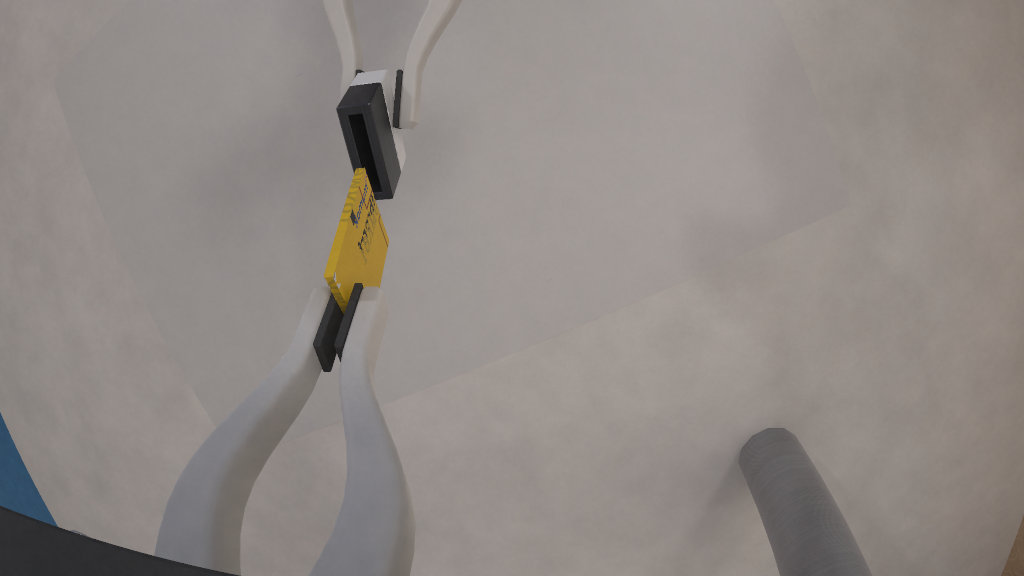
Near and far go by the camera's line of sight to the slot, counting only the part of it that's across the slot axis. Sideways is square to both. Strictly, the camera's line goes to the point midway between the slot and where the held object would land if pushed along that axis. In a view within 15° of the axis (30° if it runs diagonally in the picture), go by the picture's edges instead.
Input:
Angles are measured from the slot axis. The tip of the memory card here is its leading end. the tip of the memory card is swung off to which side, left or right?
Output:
left
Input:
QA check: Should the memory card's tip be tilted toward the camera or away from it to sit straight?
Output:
The tip should be tilted 5° away from the camera.
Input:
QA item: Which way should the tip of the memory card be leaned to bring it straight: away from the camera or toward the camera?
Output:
The tip should be leaned 5° away from the camera.
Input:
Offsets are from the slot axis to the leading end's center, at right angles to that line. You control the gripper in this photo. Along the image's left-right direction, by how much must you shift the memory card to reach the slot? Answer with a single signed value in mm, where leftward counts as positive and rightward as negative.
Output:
+6.8 mm
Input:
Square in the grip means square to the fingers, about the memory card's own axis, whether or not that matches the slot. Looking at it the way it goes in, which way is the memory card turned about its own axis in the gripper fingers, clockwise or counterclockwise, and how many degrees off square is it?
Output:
4° counterclockwise
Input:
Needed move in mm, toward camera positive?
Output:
-5.0 mm
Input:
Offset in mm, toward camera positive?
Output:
5.0 mm
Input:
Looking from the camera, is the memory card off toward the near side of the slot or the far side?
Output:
Near side
